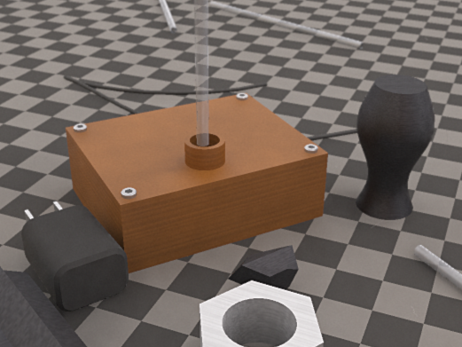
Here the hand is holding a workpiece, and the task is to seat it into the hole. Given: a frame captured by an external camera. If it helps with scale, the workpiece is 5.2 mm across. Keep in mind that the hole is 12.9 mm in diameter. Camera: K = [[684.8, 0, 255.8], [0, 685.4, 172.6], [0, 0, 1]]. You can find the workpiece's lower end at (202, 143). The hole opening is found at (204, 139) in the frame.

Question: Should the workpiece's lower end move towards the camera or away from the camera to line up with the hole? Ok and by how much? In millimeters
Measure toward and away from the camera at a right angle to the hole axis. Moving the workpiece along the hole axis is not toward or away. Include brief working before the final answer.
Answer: Tip at (202, 143), hole at (204, 139)
Gap along the axis ≈ 0.2 mm
Pushed straight in, it lands at (202, 143)
Its miss has a component of 3.9 px towards the camera
Scale that way ≈ 1.07 px/mm
Offset = 3.9 / 1.07 = 3.6 mm
Answer: Away, 3.6 mm
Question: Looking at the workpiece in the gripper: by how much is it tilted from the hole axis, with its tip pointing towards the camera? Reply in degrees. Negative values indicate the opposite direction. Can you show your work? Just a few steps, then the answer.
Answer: If it were straight, the workpiece would be seen about 63° from end-on
It's seen about 63° from end-on
Its tail end leans 63 - 63 = 0°
Answer: 0
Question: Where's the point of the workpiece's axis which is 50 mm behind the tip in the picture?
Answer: (201, 27)
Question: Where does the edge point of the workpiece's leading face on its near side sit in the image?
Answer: (202, 146)
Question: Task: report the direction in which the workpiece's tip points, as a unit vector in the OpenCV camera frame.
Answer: [-0.03, 0.87, 0.49]
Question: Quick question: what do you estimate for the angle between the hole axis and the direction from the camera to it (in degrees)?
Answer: 63°
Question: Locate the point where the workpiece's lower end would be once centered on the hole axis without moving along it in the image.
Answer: (204, 139)
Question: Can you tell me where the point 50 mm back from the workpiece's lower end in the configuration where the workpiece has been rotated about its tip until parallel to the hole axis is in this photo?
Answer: (201, 27)
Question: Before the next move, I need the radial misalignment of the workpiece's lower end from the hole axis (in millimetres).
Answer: 3.8 mm
